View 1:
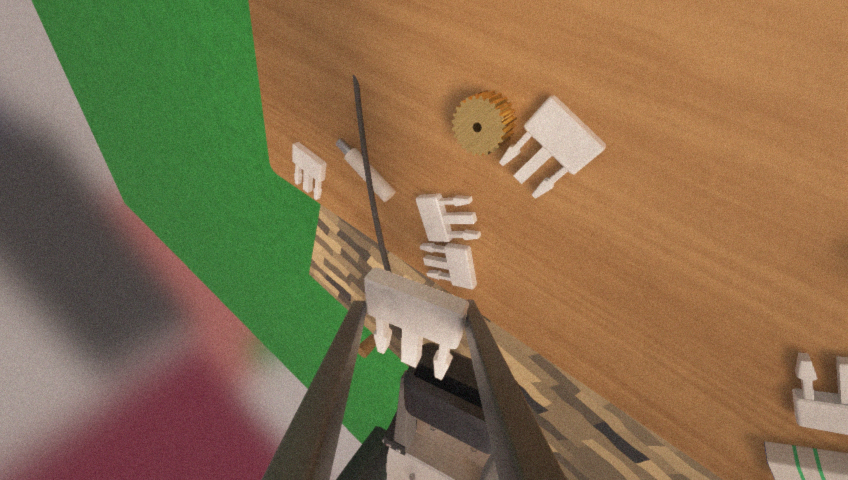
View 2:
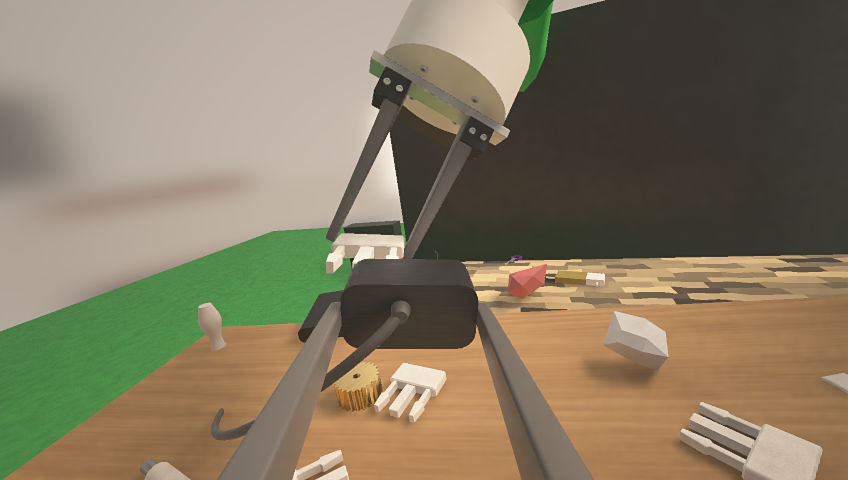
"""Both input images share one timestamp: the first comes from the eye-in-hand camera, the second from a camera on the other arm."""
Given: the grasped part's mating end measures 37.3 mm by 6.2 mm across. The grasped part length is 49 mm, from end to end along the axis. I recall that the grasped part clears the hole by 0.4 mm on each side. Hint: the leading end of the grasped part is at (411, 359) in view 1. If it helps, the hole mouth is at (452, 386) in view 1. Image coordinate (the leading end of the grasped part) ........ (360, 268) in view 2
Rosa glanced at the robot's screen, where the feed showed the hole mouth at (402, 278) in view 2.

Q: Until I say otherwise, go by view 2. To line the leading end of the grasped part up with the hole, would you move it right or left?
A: Right
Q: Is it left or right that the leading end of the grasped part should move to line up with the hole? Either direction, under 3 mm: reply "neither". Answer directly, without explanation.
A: Right
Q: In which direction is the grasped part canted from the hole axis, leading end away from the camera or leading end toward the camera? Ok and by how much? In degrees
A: Toward, 3 degrees
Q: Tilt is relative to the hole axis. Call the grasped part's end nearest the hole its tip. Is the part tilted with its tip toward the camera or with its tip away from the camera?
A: It's tilted 3° with its tip toward the camera.
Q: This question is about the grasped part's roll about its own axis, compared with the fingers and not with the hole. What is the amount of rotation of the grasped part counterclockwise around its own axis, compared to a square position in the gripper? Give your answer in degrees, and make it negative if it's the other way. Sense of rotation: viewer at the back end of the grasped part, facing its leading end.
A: -25
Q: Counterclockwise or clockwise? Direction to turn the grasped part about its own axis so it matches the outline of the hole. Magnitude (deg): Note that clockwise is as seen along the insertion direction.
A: Clockwise, 1 degree
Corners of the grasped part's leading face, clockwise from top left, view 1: (383, 340), (446, 368), (441, 380), (376, 351)
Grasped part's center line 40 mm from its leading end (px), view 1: (414, 304)
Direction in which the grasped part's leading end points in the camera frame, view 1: [-0.06, 0.77, 0.64]
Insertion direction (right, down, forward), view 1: [-0.03, 0.74, 0.67]
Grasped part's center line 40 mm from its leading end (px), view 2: (370, 245)
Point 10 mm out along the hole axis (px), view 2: (403, 269)
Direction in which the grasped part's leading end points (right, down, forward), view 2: [0.03, 0.28, -0.96]
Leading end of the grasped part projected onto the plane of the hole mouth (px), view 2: (357, 276)
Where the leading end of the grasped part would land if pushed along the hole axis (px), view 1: (411, 368)
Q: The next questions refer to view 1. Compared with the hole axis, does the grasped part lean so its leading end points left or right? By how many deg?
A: Left, 1 degree
